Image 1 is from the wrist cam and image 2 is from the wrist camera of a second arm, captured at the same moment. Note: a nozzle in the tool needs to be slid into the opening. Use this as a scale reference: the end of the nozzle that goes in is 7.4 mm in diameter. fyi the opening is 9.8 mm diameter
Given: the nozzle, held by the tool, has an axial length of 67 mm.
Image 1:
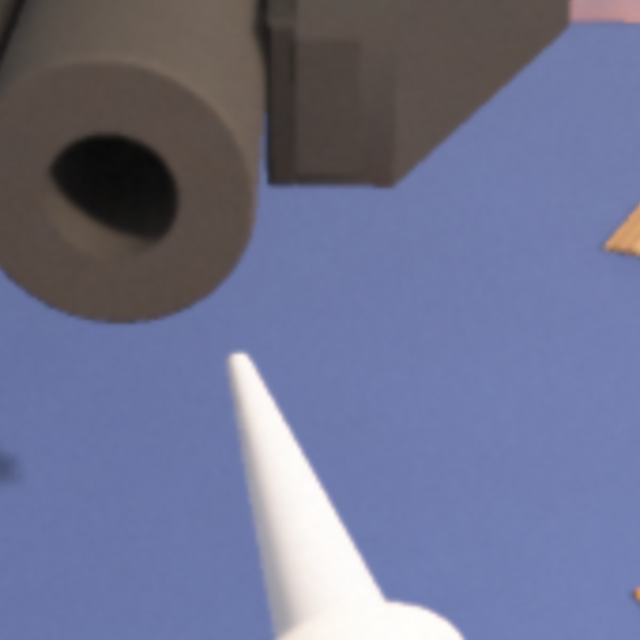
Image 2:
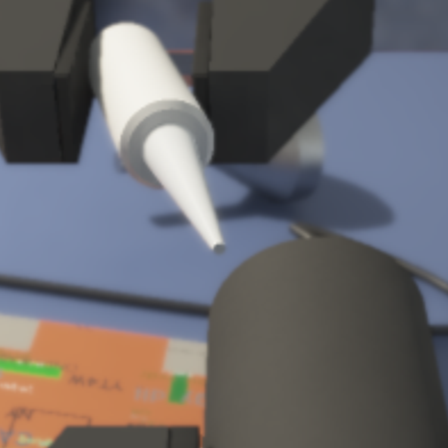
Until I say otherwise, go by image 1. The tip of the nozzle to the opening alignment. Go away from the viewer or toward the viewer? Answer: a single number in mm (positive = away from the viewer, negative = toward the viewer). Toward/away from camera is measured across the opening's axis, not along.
-1.5
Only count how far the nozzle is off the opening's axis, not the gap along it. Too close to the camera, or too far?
Too far.
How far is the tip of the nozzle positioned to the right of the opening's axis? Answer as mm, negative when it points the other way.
+10.3
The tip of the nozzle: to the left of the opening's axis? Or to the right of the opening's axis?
right
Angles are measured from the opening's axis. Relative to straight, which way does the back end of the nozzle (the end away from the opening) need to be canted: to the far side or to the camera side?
Camera side
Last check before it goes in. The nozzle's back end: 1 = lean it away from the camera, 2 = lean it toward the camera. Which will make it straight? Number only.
2
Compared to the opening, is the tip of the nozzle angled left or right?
Left.
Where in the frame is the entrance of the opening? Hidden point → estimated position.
(111, 196)
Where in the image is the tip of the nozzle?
(237, 362)
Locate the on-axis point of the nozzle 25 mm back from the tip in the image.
(328, 618)
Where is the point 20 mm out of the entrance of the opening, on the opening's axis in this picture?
(81, 330)
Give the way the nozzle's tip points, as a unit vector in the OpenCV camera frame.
[-0.25, -0.66, 0.71]
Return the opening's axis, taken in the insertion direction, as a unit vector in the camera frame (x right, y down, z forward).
[-0.01, -0.58, 0.81]
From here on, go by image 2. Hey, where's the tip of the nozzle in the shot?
(219, 248)
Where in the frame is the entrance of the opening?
(317, 325)
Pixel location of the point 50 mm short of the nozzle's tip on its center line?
(143, 97)
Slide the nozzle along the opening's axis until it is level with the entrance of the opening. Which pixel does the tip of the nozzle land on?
(216, 352)
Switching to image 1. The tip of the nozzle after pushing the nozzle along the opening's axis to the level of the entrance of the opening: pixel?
(247, 240)
